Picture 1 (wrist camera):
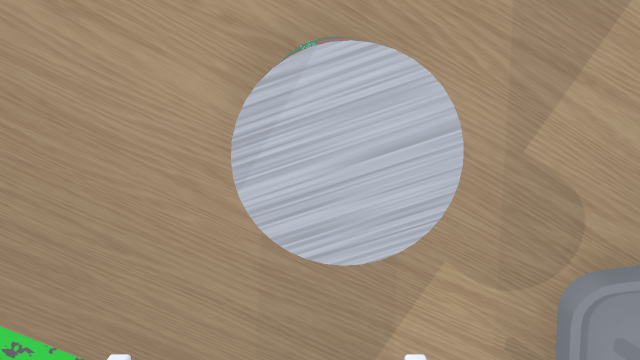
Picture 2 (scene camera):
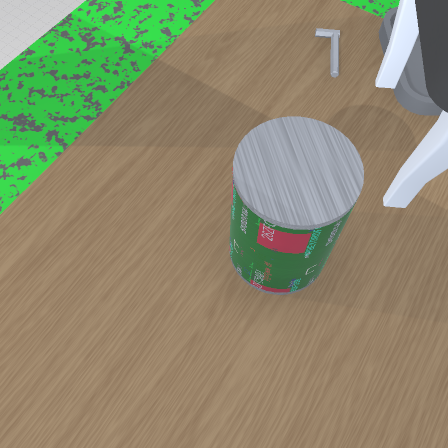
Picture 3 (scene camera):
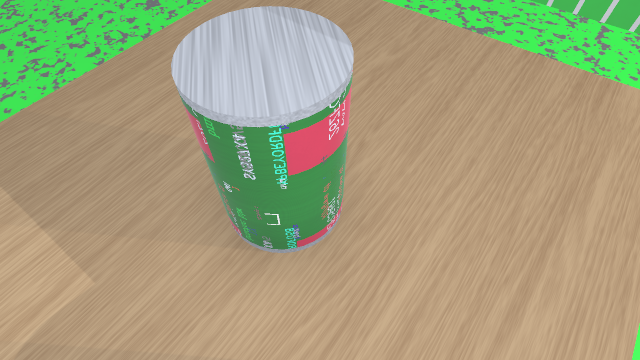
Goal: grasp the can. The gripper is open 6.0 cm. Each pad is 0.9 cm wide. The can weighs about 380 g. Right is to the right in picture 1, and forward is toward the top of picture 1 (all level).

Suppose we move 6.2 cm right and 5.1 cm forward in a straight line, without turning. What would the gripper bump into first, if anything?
Nothing
